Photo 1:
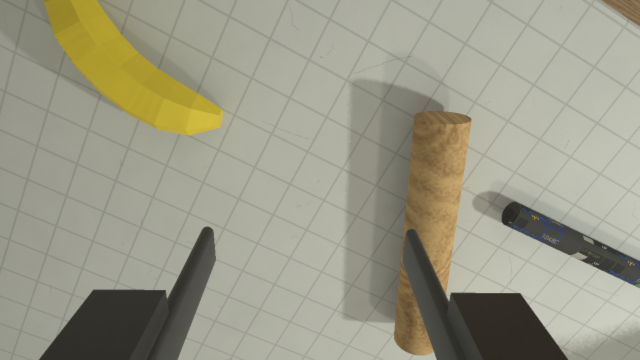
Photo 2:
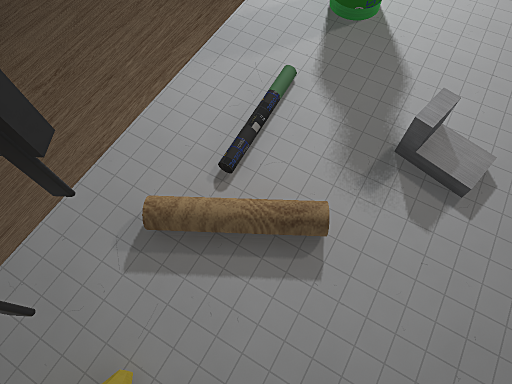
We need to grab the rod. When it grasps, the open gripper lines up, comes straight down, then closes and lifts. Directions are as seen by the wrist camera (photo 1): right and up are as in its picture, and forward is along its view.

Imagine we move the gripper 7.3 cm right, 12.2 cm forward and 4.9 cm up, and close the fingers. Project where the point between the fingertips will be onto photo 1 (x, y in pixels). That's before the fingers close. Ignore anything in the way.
[444, 123]

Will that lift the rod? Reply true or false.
true

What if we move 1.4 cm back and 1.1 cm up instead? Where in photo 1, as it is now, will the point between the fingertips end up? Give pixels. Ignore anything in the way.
[308, 207]

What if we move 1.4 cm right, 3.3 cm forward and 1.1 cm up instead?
[352, 200]

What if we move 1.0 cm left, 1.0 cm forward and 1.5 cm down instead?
[277, 289]
